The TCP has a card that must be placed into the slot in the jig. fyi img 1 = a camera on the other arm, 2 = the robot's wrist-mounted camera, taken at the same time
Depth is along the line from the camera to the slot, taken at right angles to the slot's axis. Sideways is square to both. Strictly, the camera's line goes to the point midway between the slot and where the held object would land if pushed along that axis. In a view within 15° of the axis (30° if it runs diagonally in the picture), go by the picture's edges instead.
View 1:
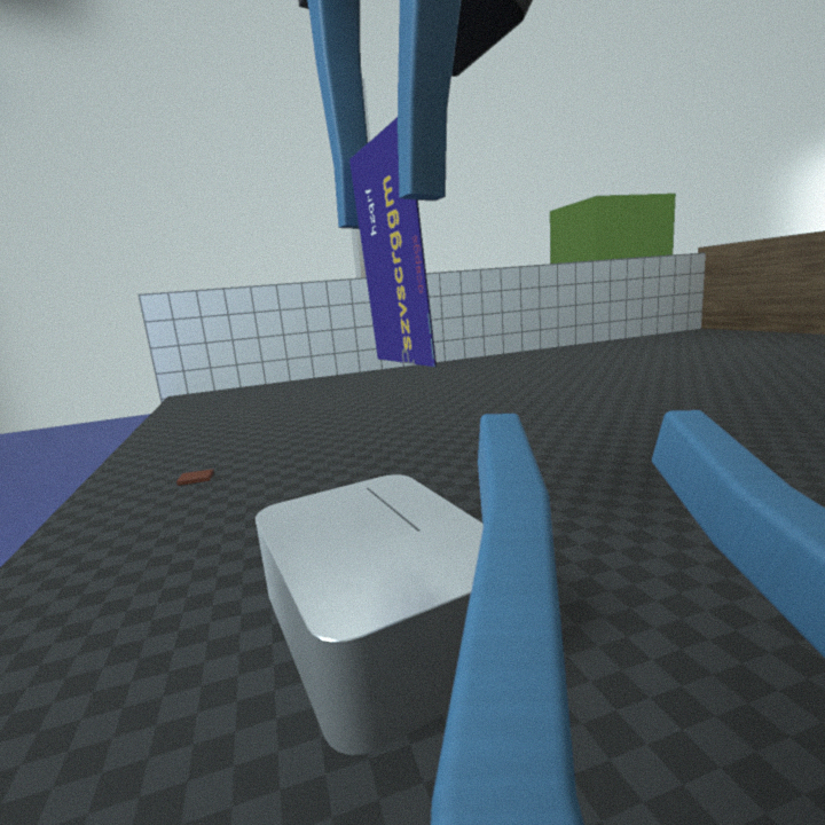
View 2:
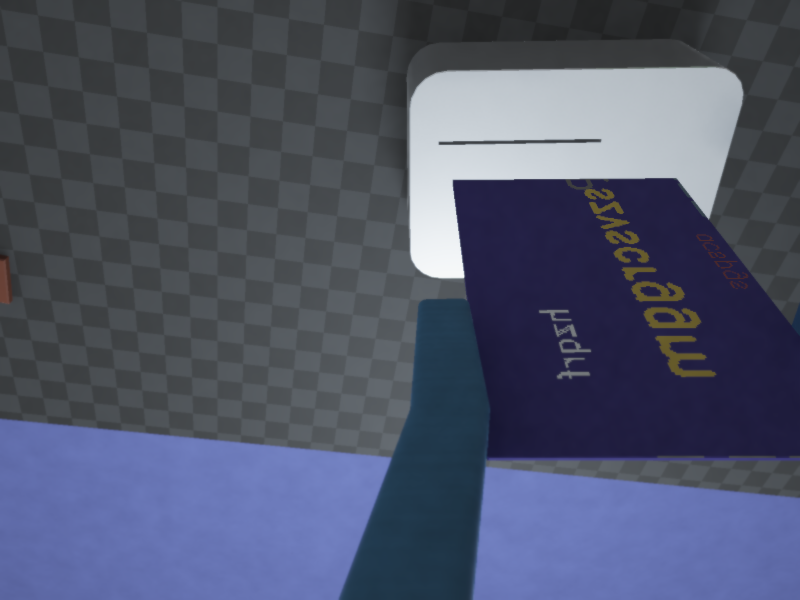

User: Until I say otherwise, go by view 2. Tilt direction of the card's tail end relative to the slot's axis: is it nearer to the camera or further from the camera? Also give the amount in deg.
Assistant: Further, 1°
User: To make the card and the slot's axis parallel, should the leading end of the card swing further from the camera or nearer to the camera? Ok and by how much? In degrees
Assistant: Further, 1°
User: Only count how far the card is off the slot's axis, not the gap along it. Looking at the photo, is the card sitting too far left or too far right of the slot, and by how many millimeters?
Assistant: Too far right, 6 mm
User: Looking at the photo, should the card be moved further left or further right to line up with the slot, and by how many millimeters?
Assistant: Further left, 6 mm
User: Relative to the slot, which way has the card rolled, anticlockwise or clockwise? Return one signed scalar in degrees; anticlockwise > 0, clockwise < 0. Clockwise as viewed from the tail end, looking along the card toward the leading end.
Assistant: 0
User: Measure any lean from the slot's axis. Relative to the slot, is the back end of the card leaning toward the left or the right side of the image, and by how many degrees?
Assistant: Toward the left side, 2 degrees
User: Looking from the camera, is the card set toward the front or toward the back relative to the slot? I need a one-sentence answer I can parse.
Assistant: It is set toward the front.
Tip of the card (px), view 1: (403, 362)
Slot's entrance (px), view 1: (390, 507)
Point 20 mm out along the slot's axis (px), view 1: (385, 463)
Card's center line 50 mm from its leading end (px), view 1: (387, 237)
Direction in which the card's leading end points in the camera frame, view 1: [0.12, 0.96, 0.23]
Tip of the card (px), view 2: (563, 180)
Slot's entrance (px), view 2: (519, 142)
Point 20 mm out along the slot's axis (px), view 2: (530, 165)
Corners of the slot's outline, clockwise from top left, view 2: (441, 141), (598, 138), (598, 142), (441, 145)
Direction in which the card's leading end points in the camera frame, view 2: [0.01, -0.59, 0.81]
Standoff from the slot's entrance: 61 mm
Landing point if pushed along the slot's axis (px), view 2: (520, 102)
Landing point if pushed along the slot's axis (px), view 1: (415, 498)
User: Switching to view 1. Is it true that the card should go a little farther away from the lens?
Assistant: No
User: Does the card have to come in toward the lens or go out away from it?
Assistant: in
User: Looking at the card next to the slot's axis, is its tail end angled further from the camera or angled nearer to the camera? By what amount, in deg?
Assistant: Further, 1°
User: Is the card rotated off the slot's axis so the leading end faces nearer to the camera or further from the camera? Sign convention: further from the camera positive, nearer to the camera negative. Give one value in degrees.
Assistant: -1
